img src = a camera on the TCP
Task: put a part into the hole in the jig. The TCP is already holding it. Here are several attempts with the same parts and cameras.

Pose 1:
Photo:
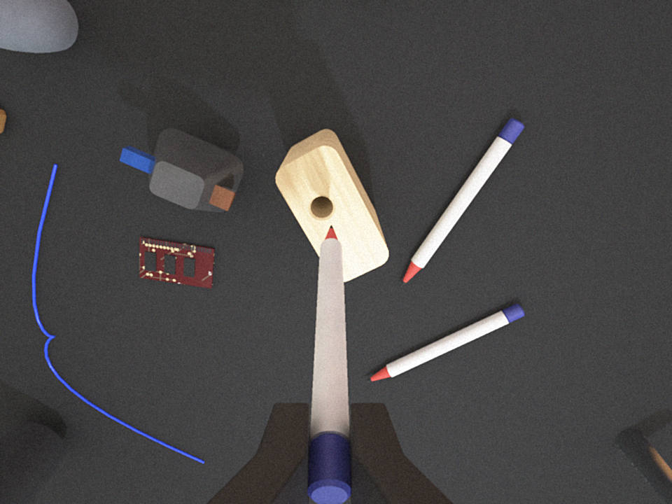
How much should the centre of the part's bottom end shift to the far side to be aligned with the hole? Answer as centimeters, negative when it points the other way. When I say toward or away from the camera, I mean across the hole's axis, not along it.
-0.63

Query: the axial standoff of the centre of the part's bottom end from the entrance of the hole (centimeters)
1.01

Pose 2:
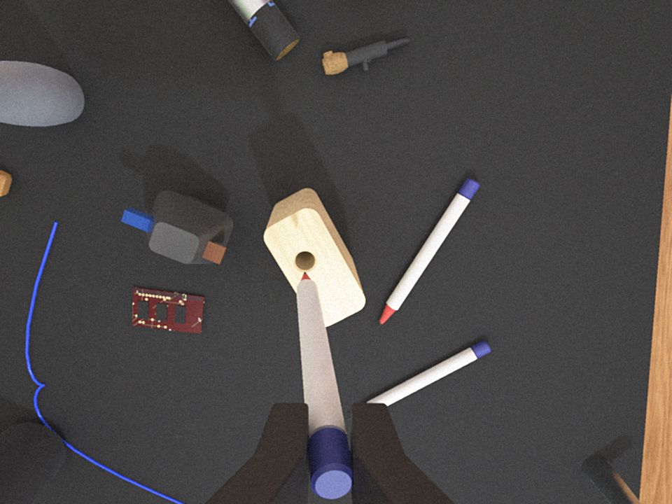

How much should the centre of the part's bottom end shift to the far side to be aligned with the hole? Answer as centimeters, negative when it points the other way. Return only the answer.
0.24

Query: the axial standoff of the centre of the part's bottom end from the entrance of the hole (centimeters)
2.48

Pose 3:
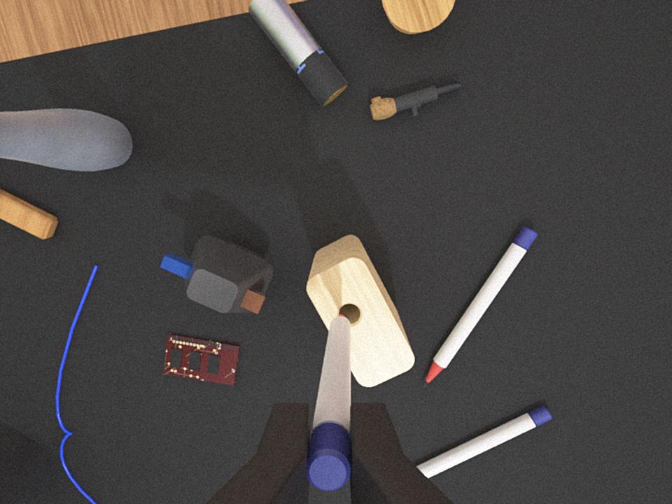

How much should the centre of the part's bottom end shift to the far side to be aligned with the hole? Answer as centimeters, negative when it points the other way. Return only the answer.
0.03

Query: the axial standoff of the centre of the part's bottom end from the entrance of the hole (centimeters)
0.02
